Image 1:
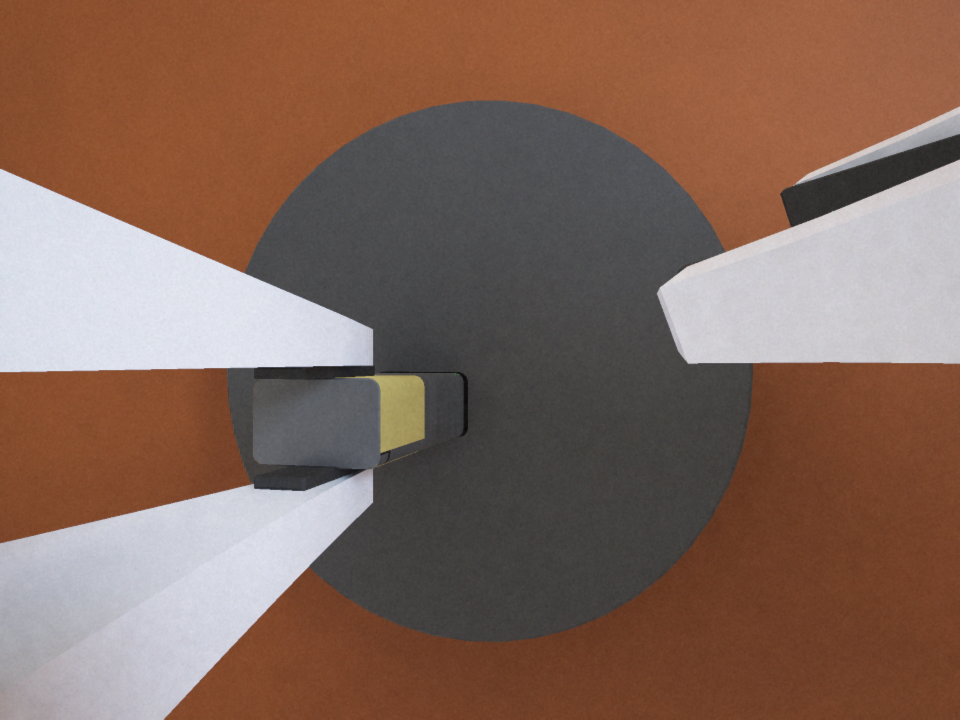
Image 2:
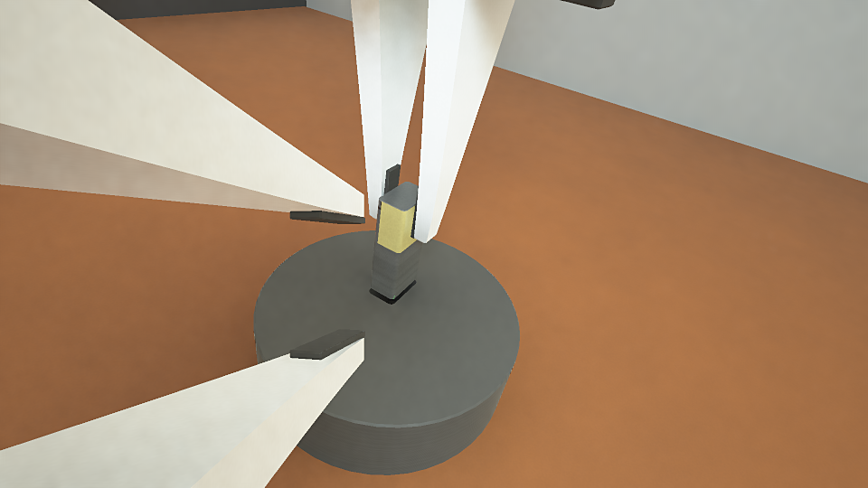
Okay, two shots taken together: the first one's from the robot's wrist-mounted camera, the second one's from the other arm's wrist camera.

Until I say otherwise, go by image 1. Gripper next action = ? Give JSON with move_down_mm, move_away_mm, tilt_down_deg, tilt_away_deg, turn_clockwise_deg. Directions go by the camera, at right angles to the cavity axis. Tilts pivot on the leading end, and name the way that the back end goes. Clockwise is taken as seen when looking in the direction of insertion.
{"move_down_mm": 0.1, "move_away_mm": 0.2, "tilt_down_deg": 0, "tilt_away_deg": 0, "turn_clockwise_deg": 0}

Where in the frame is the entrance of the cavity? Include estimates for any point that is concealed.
[420, 404]

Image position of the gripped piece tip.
[416, 404]

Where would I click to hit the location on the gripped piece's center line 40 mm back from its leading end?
[322, 421]

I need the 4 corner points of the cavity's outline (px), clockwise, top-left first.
[373, 371], [468, 371], [468, 437], [373, 435]

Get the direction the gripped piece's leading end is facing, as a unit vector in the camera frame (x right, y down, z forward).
[0.23, 0.00, 0.97]

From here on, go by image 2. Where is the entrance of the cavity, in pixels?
[393, 286]

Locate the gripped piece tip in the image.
[393, 282]

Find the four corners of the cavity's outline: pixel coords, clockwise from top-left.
[367, 291], [394, 268], [418, 281], [392, 305]

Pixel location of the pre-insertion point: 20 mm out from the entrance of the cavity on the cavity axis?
[398, 249]

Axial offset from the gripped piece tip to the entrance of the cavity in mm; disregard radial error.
3 mm

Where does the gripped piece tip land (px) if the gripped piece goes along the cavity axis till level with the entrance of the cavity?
[393, 286]

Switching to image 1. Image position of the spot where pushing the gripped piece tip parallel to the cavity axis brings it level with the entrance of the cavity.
[420, 403]
